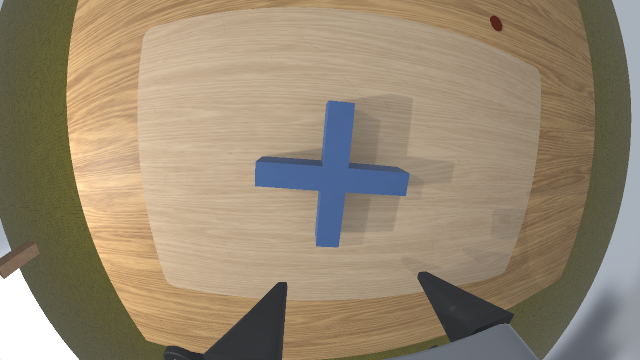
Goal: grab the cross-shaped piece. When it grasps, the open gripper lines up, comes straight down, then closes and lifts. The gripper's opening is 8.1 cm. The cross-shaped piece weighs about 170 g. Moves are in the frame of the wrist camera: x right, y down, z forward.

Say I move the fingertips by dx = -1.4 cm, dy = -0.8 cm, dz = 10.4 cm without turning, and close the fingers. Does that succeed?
Yes

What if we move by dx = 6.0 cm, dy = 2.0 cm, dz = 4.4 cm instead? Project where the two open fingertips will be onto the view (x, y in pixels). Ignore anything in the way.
(370, 282) and (455, 269)

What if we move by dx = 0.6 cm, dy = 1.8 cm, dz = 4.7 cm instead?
(303, 280) and (400, 273)
